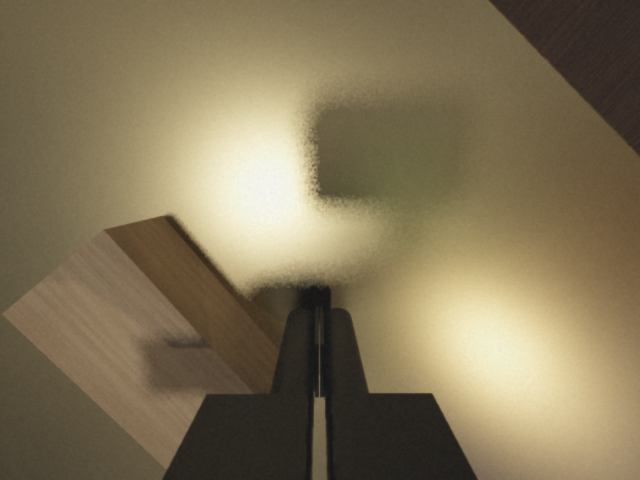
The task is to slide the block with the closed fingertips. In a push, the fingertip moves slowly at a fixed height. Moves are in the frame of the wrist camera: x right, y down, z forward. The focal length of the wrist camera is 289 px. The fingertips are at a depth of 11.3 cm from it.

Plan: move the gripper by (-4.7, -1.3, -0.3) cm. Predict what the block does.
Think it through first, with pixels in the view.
The push goes from (319, 327) to (195, 297).
In the view, it goes mostly left.
The center of mass is at (183, 355). Projected to the push's height, it's at (191, 344).
The push's line passes above the center of mass.
Pushing left, above the center of mass, turns it counterclockwise.
Answer: It slides, and turns counterclockwise by about 20° (seen from above).
